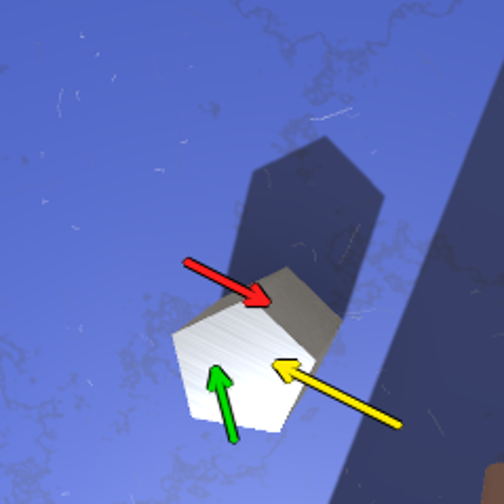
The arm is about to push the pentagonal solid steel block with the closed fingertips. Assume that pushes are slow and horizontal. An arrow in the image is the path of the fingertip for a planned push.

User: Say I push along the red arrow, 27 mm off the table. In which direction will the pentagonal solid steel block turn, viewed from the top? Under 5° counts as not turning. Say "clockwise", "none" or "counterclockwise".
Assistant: clockwise
